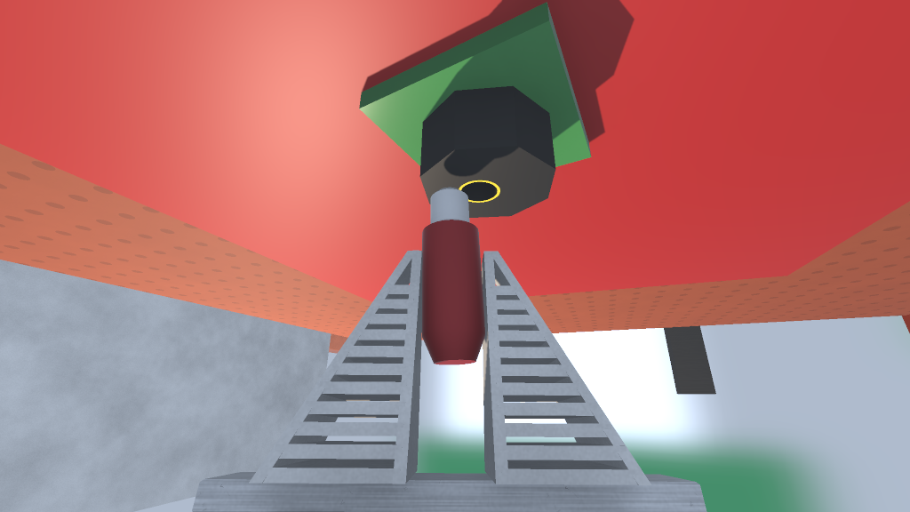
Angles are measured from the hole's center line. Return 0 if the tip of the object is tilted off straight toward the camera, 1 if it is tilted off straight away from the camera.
1
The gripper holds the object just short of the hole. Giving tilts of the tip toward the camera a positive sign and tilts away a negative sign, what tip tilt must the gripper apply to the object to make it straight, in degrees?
+2°
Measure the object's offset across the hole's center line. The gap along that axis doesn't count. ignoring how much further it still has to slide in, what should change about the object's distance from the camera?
make it farther
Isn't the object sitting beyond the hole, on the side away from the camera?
No
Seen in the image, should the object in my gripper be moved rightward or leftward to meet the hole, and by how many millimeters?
Rightward, 10.1 mm
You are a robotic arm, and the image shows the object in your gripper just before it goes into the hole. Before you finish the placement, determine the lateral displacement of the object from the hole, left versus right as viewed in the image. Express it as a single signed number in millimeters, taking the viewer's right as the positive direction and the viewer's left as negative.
-10.1 mm
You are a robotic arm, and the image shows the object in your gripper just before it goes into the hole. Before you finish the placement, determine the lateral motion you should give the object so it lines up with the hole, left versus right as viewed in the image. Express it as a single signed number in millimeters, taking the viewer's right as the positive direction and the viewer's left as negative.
+10.1 mm
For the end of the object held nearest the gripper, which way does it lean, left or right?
right
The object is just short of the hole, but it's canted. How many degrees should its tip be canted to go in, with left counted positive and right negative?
-2°
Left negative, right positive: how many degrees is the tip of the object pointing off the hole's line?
-2°
